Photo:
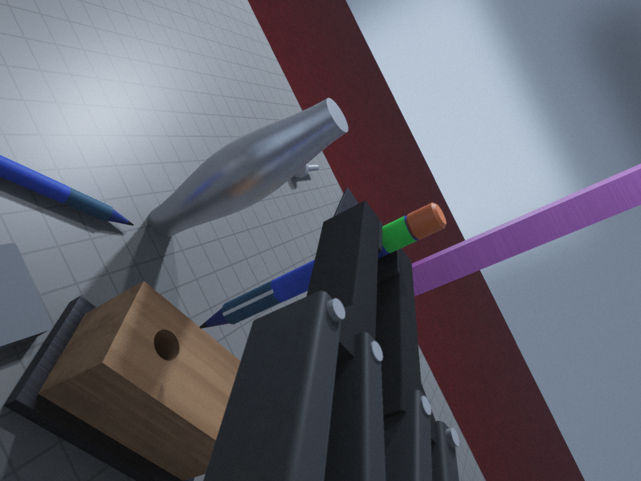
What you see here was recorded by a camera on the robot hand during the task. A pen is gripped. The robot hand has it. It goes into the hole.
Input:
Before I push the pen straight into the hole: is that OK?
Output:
Yes. It's lined up and straight, so slide it straight in.
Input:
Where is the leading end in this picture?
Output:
(200, 327)
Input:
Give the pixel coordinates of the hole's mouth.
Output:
(166, 344)
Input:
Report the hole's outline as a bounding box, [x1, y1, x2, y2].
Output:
[153, 329, 179, 360]
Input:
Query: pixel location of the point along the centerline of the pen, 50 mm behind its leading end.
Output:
(303, 279)
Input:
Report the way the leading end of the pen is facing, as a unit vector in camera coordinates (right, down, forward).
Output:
[-0.81, 0.41, 0.41]
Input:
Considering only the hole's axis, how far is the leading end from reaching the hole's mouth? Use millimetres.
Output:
19 mm
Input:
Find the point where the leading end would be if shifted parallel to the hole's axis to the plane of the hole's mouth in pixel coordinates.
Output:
(166, 343)
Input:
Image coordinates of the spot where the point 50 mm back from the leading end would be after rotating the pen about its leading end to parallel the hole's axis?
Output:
(303, 279)
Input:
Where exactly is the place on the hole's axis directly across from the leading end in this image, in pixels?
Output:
(200, 329)
